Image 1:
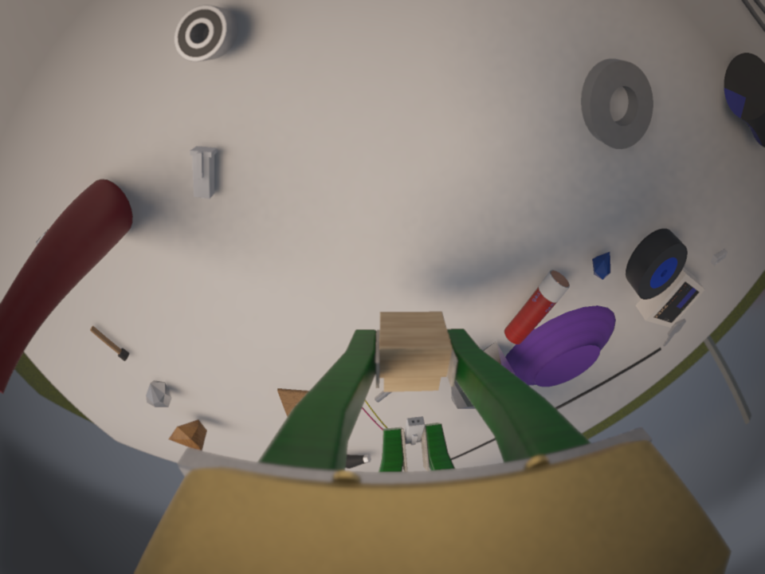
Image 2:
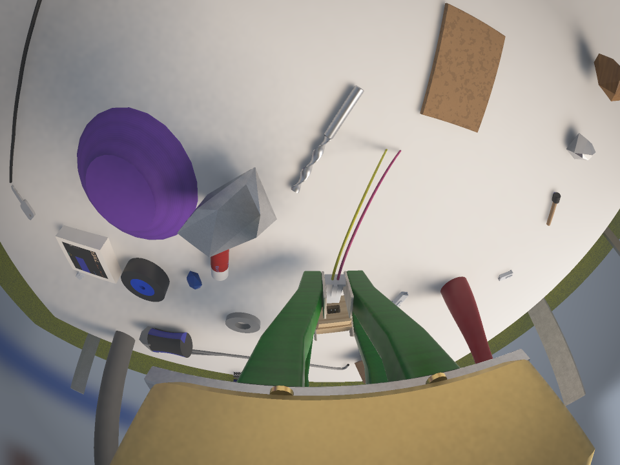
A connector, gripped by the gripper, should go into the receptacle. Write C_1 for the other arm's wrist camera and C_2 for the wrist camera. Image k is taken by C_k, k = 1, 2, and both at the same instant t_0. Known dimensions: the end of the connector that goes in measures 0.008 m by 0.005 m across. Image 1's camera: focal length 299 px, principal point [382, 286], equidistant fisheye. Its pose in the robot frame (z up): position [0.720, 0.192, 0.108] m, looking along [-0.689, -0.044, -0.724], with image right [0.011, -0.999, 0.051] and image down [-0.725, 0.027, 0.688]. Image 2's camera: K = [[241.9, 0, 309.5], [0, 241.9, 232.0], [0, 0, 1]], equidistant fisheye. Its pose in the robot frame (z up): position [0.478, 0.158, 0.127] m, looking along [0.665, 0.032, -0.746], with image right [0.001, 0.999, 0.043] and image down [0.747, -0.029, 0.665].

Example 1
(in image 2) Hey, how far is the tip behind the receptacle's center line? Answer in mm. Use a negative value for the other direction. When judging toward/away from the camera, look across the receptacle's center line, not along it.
-5
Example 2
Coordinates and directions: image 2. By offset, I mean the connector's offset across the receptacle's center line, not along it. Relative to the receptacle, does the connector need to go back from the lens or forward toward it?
Back from the lens, 5 mm.
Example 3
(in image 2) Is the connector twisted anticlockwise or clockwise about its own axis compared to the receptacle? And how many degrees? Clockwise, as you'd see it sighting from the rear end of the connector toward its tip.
6.0 degrees clockwise
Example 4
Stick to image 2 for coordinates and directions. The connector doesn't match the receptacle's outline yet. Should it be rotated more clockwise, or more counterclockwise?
It should be rotated more counterclockwise.
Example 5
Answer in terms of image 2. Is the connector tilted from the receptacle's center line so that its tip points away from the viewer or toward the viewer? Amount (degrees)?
5.5 degrees toward
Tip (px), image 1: [415, 421]
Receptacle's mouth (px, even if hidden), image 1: [409, 374]
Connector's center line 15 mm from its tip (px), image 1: [412, 434]
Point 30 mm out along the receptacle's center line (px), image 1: [405, 415]
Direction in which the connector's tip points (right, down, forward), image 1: [0.01, -0.80, -0.60]
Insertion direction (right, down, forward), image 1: [0.00, -0.85, -0.52]
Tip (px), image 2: [331, 299]
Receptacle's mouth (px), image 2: [333, 309]
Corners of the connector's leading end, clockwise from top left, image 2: [323, 294], [338, 294], [339, 303], [323, 303]
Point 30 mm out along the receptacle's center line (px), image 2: [339, 292]
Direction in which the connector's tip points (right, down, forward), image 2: [-0.01, 0.67, 0.75]
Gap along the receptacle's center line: 30 mm
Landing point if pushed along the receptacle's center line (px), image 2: [327, 315]
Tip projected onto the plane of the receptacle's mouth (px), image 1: [421, 380]
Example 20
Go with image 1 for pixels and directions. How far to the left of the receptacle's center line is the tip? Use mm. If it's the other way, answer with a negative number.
-5
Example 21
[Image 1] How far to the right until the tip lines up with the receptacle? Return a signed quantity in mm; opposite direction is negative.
-5
